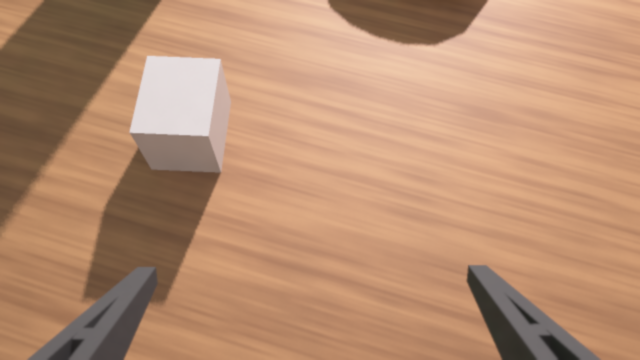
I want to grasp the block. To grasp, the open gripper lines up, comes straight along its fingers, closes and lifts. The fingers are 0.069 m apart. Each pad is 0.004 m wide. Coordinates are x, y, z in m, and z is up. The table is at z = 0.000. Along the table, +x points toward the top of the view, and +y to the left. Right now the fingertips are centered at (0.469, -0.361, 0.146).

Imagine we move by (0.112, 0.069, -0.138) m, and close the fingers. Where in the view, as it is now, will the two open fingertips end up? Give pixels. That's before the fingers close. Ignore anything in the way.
(124, 144) and (250, 143)

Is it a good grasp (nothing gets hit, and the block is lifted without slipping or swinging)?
Yes
